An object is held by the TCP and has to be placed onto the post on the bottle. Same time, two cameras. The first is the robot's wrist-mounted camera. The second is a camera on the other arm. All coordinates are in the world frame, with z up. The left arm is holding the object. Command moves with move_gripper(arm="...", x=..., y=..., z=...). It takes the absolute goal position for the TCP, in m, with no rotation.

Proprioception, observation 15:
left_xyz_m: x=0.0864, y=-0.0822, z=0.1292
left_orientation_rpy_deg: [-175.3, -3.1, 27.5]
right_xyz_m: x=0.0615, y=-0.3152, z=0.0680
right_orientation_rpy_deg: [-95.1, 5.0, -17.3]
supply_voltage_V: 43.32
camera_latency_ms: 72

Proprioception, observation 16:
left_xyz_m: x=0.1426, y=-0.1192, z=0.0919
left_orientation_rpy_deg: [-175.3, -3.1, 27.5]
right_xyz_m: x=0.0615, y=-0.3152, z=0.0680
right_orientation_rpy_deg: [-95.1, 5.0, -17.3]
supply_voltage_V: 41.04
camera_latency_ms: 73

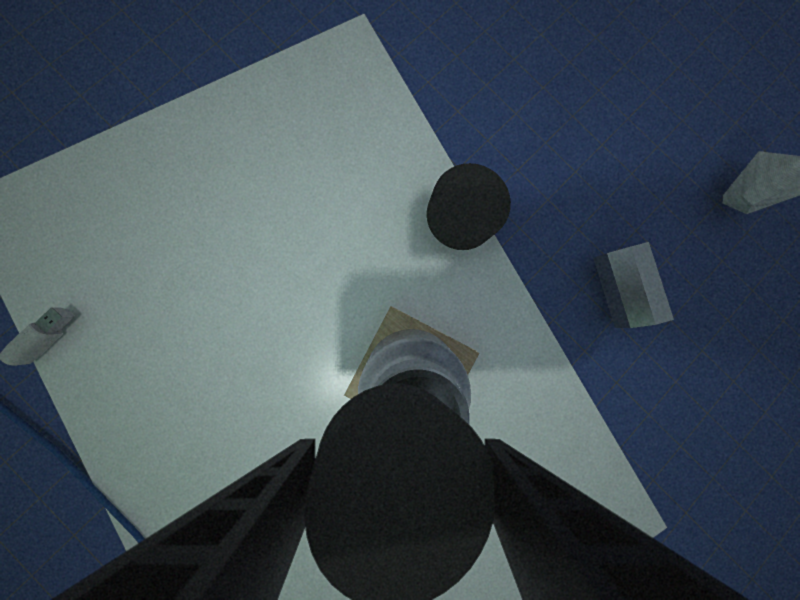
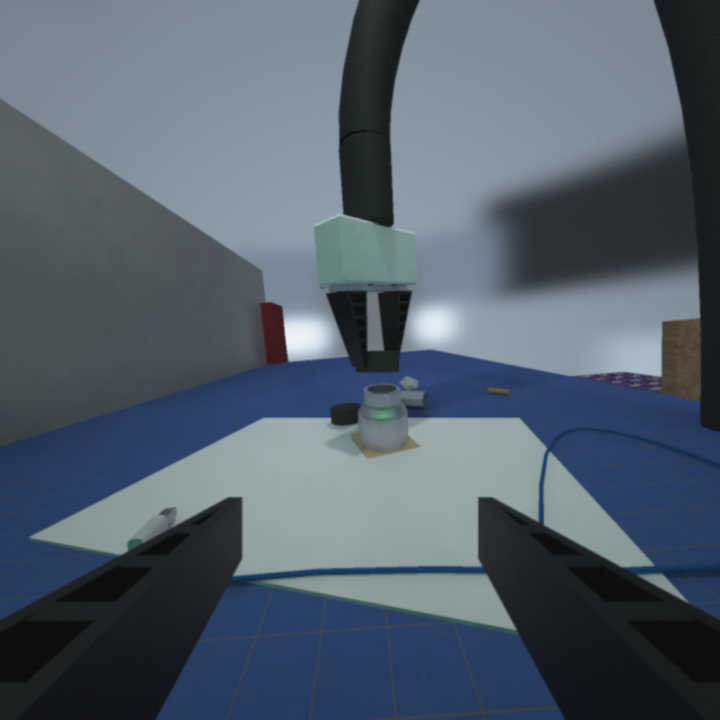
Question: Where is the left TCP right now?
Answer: x=0.1426, y=-0.1192, z=0.0919
